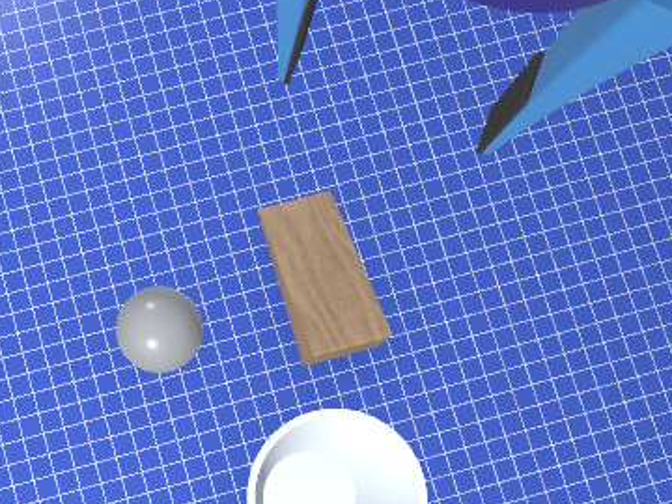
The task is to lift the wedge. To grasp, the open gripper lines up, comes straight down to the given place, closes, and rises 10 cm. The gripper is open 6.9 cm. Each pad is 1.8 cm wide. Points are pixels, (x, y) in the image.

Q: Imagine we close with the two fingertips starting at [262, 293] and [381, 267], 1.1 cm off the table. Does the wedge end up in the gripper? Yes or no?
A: Yes
